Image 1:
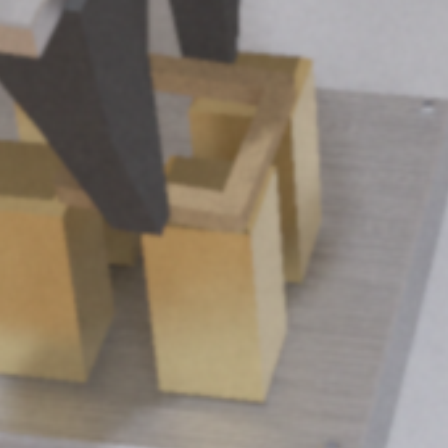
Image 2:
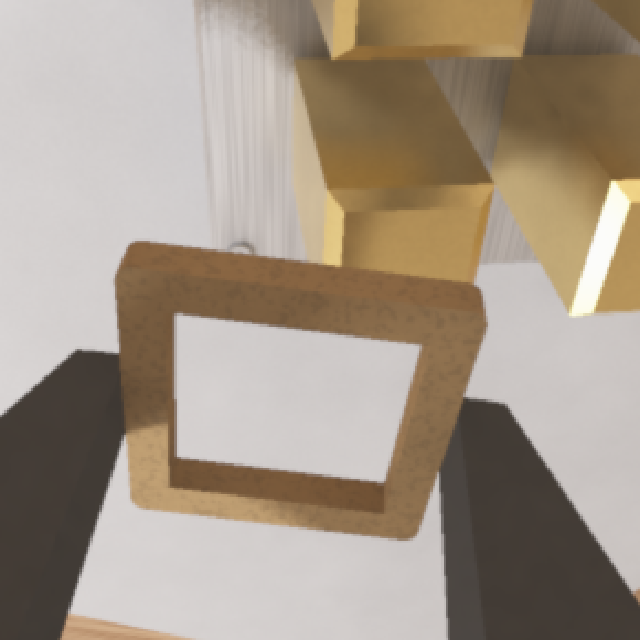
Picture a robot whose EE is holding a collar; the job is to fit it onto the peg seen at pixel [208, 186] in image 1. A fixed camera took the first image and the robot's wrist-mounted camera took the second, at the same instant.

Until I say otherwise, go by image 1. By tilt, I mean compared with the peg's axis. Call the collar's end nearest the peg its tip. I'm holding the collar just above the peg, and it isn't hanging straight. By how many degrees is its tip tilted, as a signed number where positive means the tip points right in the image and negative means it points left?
3.1°
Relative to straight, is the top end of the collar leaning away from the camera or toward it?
It leans 9.6 degrees toward the camera.
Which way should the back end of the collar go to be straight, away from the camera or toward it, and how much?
Away from the camera, 9.6 degrees.
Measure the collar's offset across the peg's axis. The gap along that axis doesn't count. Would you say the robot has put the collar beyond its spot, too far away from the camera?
No
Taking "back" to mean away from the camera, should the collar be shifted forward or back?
back
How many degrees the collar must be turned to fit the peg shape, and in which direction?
4.8° counterclockwise
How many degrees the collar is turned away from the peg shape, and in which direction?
4.8° clockwise
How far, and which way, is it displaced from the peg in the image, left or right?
4.5 mm left
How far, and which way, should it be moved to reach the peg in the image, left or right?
4.5 mm right
